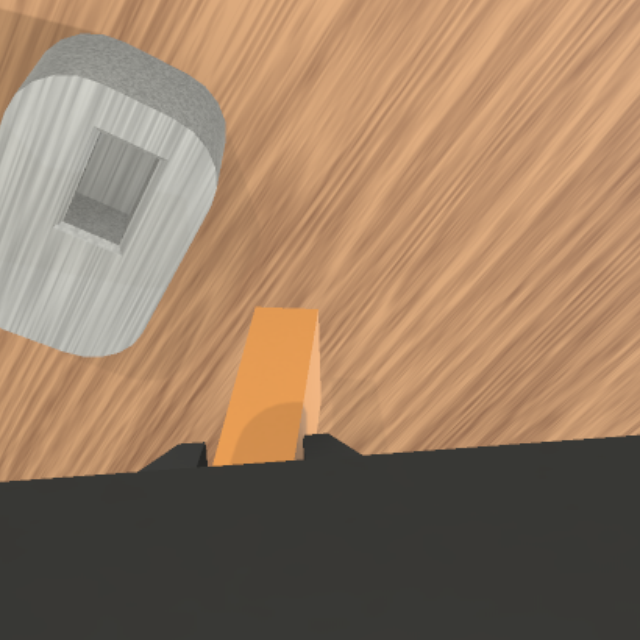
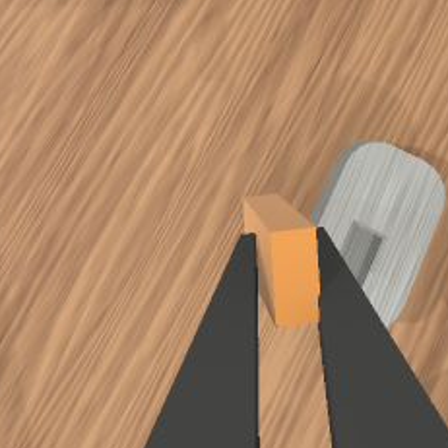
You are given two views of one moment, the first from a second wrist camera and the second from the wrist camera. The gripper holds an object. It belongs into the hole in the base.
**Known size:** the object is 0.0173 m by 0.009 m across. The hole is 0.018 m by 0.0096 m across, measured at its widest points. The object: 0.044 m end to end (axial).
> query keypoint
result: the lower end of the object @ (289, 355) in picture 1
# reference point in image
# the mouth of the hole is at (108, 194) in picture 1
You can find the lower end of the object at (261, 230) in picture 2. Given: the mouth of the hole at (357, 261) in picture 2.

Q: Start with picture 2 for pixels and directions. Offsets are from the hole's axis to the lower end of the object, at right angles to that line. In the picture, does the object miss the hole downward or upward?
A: It misses upward in the picture.
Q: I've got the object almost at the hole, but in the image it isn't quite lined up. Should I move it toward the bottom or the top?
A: bottom
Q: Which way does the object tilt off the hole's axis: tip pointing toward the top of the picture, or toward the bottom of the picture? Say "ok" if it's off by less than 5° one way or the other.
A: ok
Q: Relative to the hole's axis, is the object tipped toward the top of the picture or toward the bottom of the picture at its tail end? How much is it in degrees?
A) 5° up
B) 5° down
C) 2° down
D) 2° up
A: C
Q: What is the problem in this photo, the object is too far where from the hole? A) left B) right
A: A
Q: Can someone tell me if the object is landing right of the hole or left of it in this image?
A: It's landing left of it.
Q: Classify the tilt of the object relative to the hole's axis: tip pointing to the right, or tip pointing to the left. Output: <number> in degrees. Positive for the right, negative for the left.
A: -6
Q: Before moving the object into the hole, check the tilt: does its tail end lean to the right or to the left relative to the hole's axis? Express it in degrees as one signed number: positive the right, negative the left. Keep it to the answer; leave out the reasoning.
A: 6
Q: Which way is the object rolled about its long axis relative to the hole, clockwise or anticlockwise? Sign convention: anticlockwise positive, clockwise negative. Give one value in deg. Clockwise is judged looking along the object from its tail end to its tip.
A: 30
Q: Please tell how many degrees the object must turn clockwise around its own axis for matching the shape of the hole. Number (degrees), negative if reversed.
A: 30
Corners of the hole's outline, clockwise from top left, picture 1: (98, 135), (158, 163), (117, 249), (61, 225)
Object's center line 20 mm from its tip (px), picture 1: (270, 453)
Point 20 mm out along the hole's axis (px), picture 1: (79, 267)
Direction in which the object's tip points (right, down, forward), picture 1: [0.08, -0.59, 0.81]
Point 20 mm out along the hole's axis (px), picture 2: (372, 277)
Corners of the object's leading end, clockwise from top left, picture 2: (242, 197), (276, 193), (281, 262), (246, 267)
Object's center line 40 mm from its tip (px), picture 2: (292, 271)
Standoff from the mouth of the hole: 2.23 cm
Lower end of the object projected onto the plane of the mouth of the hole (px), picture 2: (258, 217)
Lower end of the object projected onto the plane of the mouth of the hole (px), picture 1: (292, 269)
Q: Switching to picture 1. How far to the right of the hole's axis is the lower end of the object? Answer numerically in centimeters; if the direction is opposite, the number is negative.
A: 3.13
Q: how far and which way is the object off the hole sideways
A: 31.3 mm right
